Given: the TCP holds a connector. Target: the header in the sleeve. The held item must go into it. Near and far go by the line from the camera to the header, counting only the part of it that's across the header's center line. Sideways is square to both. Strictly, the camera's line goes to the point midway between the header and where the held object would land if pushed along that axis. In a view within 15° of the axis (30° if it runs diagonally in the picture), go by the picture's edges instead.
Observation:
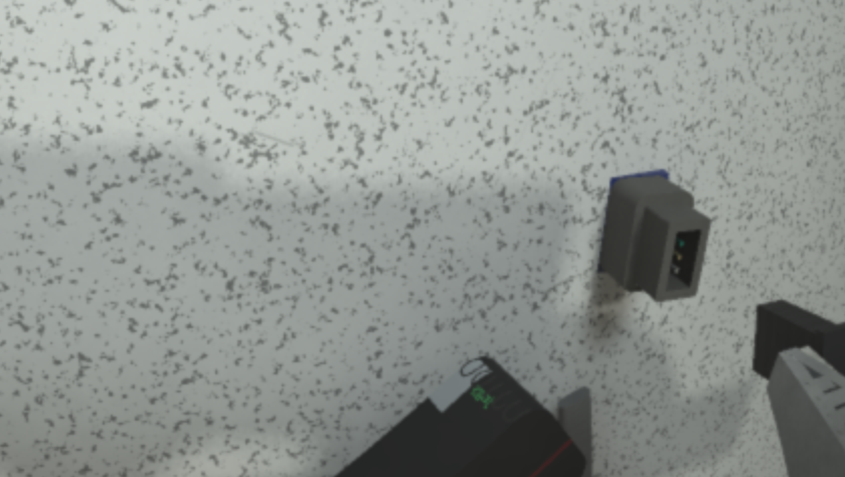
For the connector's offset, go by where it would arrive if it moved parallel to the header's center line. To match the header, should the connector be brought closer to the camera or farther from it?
Closer

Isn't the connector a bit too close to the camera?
No

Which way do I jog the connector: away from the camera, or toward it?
toward

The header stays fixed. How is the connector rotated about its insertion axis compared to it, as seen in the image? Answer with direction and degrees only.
counterclockwise 5 degrees

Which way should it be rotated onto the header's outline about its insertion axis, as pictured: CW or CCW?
CW

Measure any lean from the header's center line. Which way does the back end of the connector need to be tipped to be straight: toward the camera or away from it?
The back end needs to be tipped away from the camera.

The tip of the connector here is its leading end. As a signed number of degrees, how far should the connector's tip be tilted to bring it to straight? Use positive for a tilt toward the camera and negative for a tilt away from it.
+12°

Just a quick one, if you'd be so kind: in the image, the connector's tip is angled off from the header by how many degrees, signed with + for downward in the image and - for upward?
+6°

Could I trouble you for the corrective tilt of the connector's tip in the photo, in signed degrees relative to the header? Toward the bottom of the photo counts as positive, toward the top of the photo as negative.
-6°

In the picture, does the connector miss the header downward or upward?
It misses downward in the picture.

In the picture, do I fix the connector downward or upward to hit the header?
Fix it upward in the picture.

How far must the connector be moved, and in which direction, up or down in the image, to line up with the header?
1 mm up
